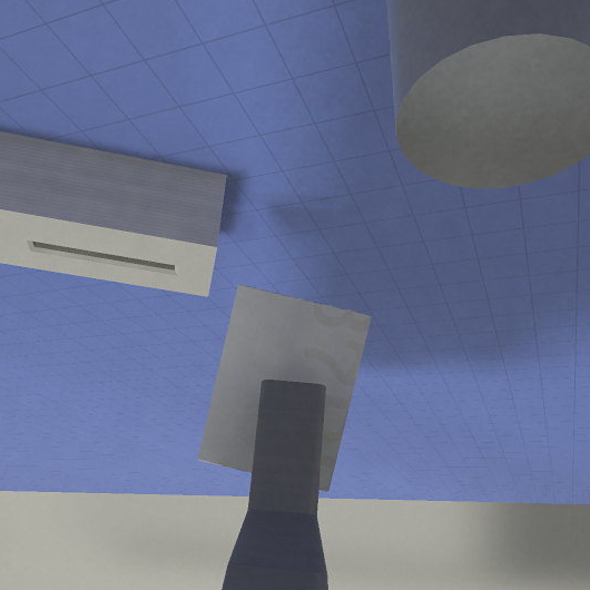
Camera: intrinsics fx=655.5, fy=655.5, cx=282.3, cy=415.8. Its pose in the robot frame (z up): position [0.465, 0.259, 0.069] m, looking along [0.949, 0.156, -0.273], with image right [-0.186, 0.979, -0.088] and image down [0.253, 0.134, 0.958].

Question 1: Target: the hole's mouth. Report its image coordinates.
(104, 258)

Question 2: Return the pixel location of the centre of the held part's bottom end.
(304, 300)

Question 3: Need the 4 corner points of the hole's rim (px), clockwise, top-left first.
(31, 242), (174, 266), (174, 273), (33, 249)

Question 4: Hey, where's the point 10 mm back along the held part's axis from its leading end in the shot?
(291, 355)

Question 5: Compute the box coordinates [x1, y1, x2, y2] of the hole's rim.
[31, 242, 174, 273]

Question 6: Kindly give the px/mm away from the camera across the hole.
2.8

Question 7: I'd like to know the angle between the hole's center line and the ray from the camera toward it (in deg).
63 degrees

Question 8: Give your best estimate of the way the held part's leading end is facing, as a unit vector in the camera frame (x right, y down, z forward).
[0.23, -0.97, -0.05]

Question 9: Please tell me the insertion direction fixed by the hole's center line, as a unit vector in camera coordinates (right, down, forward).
[0.09, -0.96, 0.27]

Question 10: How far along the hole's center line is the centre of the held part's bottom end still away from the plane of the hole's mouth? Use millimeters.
3.5 mm

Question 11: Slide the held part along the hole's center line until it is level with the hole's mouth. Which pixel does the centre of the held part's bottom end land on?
(306, 282)

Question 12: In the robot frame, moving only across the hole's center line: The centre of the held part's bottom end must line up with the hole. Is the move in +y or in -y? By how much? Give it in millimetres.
-y, 35.5 mm

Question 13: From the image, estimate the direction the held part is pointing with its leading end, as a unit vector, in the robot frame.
[-0.33, 0.09, -0.94]

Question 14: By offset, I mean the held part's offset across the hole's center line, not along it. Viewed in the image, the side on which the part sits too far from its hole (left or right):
Right

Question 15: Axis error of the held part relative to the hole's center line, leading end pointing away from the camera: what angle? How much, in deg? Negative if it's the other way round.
-20

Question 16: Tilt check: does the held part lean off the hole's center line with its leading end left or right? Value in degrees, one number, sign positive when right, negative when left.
+5

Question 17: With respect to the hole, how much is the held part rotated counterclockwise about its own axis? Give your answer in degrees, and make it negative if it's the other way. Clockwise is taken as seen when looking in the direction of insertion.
+10

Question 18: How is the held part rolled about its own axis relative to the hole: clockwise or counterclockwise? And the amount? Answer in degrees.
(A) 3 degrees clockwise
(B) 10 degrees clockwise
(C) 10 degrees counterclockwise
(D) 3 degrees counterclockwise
C

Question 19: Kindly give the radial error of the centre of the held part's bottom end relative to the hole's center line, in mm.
35.7 mm
